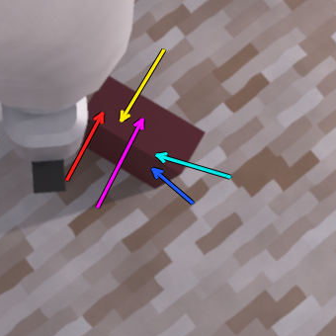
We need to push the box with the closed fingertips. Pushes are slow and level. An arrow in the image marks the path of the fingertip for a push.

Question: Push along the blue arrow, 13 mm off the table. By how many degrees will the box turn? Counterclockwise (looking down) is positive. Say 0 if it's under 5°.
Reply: 0
